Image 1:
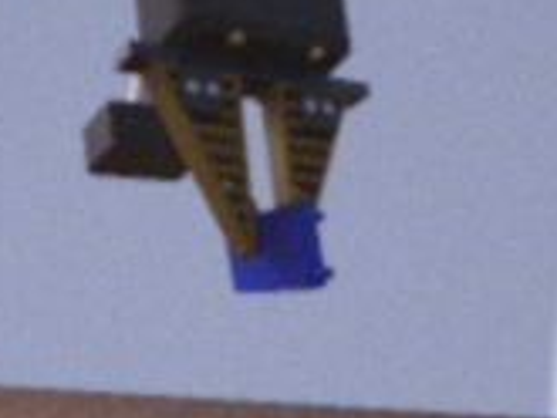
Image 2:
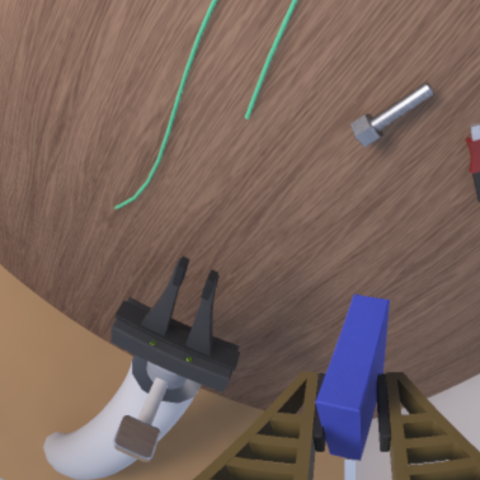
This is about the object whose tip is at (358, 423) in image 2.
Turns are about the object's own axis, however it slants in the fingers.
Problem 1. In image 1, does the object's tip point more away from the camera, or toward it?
toward

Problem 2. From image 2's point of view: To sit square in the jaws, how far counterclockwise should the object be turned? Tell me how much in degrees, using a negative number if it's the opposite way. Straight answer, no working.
13.9

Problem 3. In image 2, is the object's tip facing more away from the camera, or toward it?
away
